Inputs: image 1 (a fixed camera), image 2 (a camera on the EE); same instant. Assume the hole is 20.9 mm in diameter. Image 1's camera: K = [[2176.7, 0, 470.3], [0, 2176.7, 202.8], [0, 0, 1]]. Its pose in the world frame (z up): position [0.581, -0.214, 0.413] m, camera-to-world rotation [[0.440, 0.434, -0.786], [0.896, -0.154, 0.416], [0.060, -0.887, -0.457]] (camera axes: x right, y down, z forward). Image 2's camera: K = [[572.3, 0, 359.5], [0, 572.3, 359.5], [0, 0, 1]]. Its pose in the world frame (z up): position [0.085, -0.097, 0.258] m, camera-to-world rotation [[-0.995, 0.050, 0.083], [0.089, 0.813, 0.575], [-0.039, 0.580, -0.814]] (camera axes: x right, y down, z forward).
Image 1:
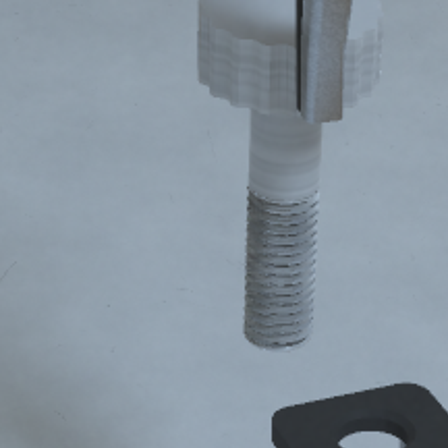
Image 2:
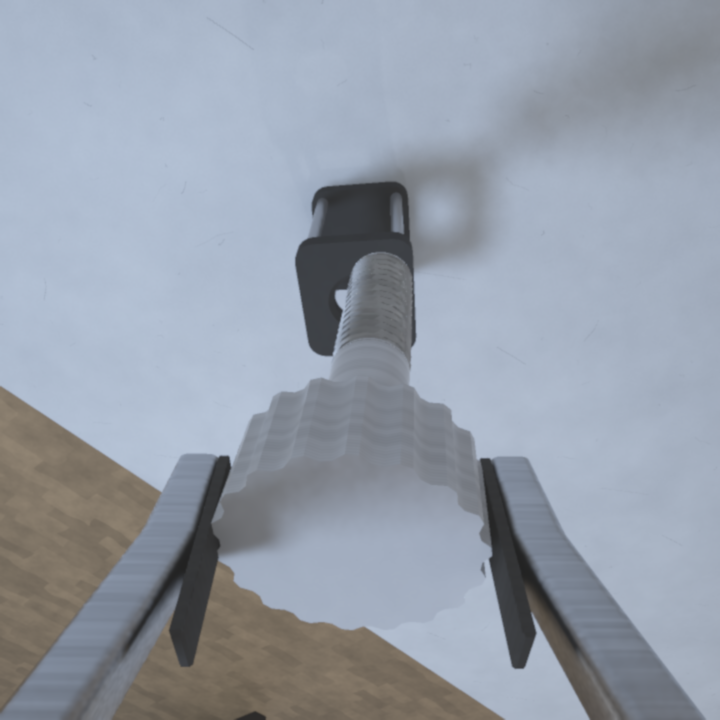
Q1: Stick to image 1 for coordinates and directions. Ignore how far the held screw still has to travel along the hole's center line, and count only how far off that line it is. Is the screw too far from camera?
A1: No
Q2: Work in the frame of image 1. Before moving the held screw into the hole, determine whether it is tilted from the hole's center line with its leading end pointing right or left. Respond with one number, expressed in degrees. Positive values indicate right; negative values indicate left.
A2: -1.0
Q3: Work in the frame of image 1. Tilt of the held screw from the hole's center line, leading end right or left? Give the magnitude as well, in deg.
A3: left, 1.0 deg
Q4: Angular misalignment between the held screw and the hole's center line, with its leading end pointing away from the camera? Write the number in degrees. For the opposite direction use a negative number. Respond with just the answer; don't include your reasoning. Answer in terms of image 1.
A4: 2.5
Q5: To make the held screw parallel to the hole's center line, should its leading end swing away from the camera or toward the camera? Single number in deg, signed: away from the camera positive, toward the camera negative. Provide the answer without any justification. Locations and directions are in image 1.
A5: -2.5
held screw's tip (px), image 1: (277, 334)
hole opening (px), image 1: (372, 431)
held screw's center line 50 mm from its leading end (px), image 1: (284, 179)
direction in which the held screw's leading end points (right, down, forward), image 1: [-0.08, 0.87, 0.49]
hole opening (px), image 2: (360, 302)
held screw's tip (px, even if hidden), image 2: (381, 279)
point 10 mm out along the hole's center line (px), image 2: (359, 315)
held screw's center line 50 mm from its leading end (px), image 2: (370, 375)
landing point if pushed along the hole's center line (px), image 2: (382, 237)
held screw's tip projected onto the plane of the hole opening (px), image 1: (275, 431)
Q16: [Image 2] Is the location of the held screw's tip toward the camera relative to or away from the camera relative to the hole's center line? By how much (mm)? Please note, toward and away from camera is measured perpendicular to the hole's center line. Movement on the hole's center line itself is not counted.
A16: toward, 27 mm
